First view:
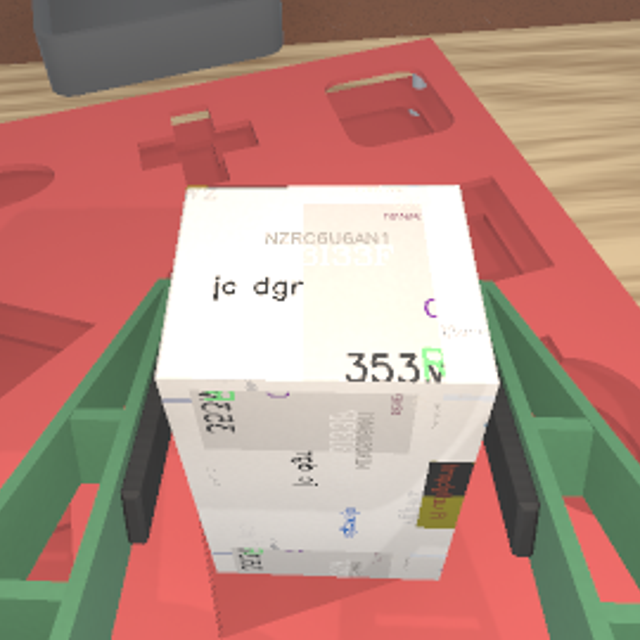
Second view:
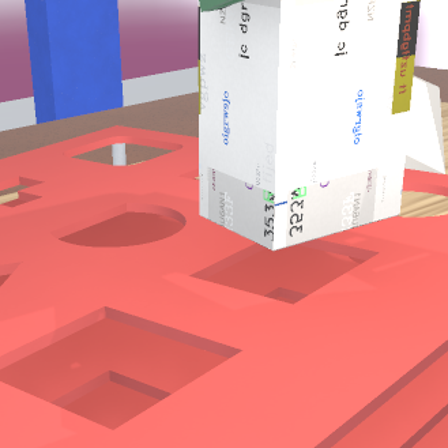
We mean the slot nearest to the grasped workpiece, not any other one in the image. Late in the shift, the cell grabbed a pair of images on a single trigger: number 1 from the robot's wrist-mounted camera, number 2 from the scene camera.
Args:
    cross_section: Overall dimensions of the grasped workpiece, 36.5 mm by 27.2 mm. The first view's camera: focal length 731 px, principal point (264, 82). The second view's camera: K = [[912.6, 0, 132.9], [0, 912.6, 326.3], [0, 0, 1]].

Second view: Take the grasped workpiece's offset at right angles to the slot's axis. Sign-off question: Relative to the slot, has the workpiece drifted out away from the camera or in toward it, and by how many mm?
Out away from the camera, 3.9 mm
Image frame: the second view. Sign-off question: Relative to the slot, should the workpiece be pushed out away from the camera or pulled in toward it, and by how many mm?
In toward the camera, 3.9 mm
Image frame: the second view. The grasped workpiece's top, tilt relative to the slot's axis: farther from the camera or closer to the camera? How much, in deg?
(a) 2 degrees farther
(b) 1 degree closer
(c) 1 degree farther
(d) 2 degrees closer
d
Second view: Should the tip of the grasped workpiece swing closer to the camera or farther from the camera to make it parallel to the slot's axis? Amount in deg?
2 degrees closer
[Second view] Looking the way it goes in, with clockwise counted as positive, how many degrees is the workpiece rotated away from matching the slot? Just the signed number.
+17
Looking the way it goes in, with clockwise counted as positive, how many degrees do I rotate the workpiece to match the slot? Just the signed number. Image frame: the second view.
-17
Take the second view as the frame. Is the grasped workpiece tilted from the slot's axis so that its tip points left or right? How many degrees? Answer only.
1 degree left
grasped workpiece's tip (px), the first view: (325, 488)
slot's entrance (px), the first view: (301, 519)
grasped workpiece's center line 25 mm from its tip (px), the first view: (324, 426)
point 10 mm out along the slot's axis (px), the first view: (300, 496)
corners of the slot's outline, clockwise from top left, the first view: (191, 472), (368, 421), (425, 571), (220, 638)
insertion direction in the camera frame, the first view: [0.05, 0.78, 0.63]
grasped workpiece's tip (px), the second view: (298, 216)
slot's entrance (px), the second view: (286, 264)
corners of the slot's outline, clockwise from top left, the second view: (188, 276), (280, 231), (380, 252), (293, 304)
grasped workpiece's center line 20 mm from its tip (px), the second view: (302, 130)
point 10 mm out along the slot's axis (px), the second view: (286, 222)
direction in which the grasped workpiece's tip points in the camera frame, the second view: [0.04, 0.89, 0.45]
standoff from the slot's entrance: 10.4 mm
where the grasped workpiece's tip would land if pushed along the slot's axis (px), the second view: (297, 258)
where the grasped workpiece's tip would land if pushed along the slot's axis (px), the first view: (325, 512)
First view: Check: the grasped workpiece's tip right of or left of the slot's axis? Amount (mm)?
4.5 mm right
